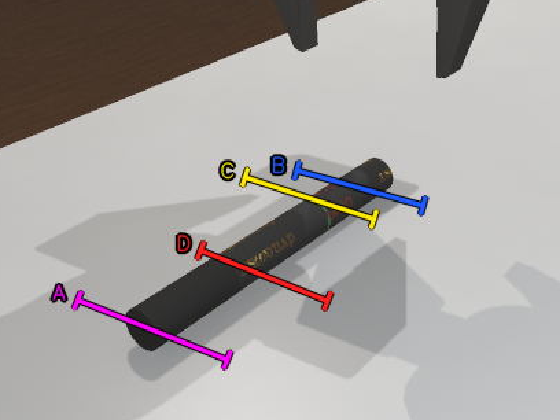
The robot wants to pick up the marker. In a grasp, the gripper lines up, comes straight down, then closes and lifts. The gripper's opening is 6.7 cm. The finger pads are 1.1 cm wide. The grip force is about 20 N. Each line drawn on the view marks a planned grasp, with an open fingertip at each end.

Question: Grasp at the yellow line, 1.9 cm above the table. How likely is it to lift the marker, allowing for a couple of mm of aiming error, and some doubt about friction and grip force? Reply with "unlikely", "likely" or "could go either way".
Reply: unlikely
